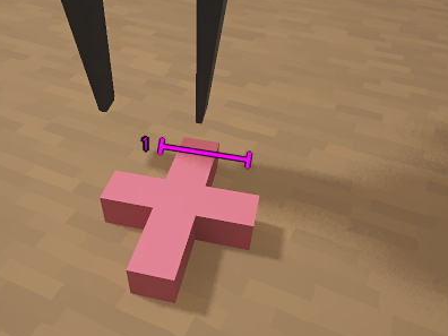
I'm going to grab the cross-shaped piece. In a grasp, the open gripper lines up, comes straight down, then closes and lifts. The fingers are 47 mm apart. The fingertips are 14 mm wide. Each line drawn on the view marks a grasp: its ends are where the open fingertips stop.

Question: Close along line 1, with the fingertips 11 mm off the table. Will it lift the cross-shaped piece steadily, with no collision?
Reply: Yes
